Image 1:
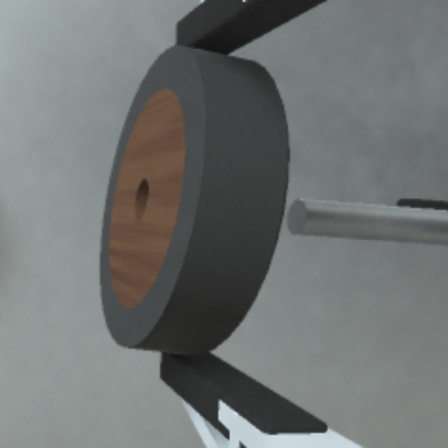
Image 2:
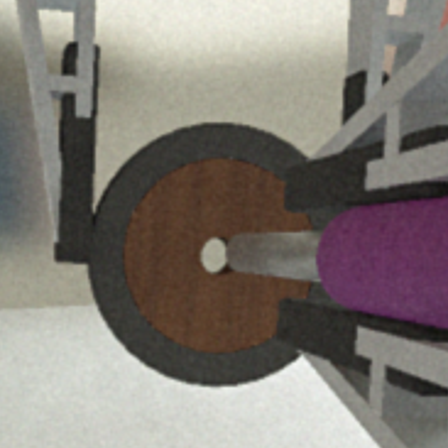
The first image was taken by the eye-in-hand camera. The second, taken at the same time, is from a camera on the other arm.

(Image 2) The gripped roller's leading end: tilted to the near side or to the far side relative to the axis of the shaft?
near side
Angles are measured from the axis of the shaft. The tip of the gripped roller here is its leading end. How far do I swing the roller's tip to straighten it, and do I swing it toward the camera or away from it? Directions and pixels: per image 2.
5°, away from the camera
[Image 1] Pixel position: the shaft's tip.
(296, 217)
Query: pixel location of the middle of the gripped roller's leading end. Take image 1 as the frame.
(210, 211)
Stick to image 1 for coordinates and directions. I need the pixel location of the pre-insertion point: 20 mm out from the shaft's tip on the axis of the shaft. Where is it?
(178, 208)
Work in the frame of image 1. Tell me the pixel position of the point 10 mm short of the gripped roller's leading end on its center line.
(151, 201)
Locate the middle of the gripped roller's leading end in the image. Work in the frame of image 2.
(220, 256)
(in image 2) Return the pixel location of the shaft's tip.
(243, 253)
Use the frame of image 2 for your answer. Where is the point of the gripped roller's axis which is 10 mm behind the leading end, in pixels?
(211, 255)
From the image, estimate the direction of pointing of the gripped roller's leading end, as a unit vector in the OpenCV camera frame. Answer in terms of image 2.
[0.07, 0.06, -1.00]
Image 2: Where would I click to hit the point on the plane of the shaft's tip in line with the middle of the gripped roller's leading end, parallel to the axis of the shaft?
(243, 257)
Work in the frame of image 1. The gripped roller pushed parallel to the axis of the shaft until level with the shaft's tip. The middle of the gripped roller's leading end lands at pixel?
(294, 217)
